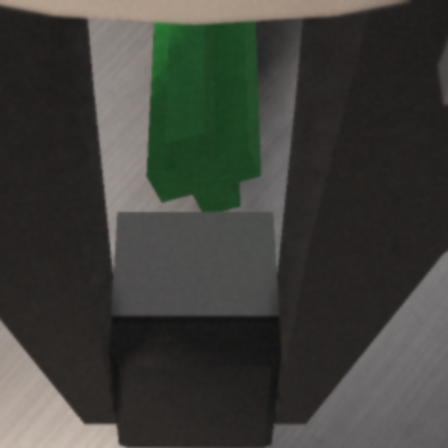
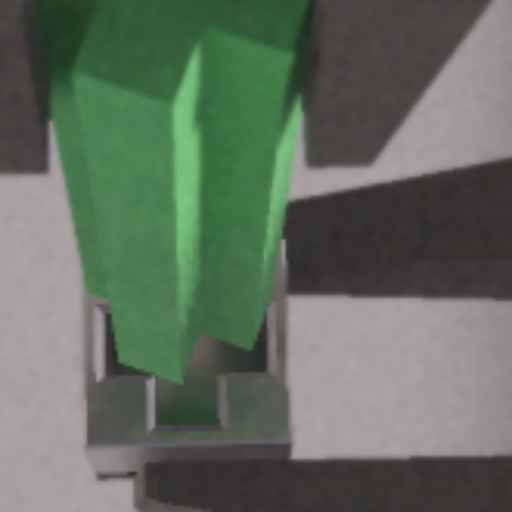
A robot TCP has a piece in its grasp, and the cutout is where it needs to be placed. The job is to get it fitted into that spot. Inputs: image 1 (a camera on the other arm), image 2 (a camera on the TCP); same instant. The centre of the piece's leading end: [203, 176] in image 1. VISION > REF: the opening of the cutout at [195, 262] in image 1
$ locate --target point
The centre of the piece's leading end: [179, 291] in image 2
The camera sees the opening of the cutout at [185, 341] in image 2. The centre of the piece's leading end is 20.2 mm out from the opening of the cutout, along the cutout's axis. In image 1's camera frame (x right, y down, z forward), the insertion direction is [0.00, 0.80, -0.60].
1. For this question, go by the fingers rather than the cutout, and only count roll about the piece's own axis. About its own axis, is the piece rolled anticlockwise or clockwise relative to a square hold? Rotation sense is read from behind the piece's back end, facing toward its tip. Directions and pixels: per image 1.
Clockwise
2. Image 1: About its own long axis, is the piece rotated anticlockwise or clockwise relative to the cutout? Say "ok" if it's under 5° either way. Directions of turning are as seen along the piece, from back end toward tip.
Clockwise
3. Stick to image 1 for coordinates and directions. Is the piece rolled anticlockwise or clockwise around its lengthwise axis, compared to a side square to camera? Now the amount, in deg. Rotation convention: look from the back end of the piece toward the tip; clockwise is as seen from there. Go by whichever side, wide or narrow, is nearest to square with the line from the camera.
21.1° clockwise
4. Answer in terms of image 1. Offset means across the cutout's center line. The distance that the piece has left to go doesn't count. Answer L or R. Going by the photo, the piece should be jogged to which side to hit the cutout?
L
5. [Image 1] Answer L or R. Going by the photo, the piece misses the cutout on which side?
R
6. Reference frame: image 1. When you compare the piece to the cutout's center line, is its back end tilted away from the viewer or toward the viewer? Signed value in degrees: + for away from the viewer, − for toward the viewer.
-1.2
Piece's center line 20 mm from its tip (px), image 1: [204, 99]
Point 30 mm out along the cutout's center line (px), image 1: [195, 138]
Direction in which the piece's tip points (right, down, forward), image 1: [-0.01, 0.82, -0.58]
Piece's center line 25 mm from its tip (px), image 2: [178, 233]
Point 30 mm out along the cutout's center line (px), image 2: [179, 285]
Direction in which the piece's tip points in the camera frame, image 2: [0.00, 0.32, 0.95]
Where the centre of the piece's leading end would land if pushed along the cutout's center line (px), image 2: [184, 328]
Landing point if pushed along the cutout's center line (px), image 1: [204, 262]
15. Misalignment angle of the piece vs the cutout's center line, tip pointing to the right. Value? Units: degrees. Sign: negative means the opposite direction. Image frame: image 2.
-1.2
